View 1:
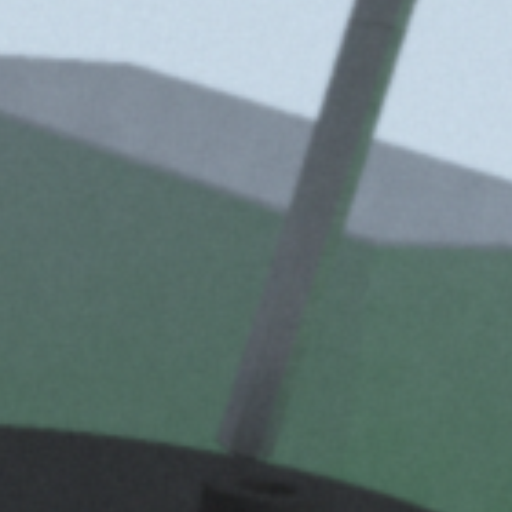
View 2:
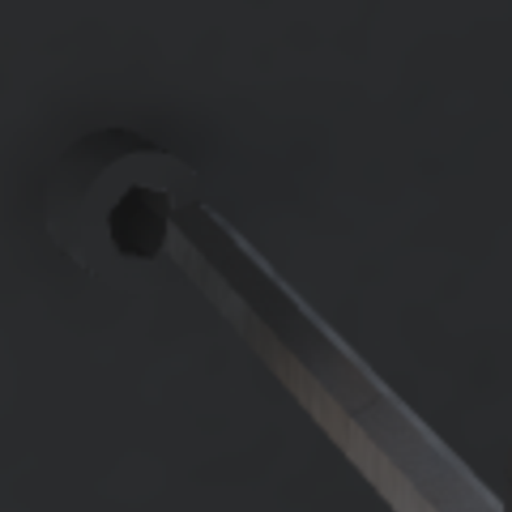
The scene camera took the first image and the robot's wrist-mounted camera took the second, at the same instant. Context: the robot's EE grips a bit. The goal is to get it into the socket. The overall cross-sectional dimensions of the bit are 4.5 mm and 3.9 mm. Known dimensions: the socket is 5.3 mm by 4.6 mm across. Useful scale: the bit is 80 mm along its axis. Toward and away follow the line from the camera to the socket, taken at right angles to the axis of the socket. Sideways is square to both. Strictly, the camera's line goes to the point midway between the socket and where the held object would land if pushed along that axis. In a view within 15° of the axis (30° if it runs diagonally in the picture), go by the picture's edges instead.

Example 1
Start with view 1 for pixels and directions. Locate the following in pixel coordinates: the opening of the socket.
[266, 487]
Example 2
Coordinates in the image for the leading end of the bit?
[243, 450]
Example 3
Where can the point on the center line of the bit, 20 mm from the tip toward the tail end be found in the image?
[319, 208]
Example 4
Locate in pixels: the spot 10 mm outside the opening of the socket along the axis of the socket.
[284, 359]
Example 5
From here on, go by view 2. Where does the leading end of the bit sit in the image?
[192, 231]
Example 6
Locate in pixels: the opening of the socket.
[143, 222]
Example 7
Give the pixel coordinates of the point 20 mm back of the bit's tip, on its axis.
[291, 338]
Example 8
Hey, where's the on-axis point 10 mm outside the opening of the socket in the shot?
[213, 270]
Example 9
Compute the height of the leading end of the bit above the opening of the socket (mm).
2
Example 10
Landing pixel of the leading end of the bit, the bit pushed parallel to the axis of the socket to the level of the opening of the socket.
[176, 221]
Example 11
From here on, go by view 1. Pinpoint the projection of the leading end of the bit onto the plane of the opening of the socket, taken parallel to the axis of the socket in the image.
[239, 479]
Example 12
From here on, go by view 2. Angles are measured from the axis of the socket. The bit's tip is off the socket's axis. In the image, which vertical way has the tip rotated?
Up
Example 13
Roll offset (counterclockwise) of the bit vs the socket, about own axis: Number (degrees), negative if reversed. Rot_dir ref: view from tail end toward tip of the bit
-20
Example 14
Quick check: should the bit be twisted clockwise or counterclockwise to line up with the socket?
counterclockwise
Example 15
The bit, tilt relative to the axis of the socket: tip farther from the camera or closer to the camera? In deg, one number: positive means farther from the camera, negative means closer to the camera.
9
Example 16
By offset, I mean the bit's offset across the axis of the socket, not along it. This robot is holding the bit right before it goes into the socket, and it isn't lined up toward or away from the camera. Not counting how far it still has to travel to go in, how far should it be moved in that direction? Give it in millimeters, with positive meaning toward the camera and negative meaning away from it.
+2 mm
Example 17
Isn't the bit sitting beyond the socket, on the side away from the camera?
Yes
